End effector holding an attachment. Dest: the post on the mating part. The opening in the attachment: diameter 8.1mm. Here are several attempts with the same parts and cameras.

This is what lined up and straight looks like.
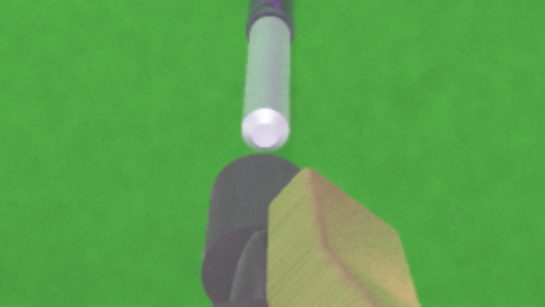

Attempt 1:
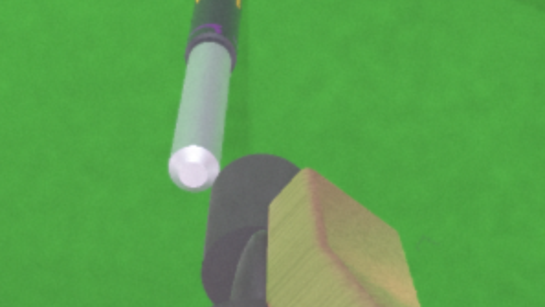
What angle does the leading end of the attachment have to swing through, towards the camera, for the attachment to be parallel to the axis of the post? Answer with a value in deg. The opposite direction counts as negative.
0

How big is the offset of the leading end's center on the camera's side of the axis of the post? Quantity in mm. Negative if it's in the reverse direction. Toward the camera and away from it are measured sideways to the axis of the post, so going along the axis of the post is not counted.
-0.1
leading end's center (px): (261, 199)
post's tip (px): (193, 174)
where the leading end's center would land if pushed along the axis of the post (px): (262, 182)
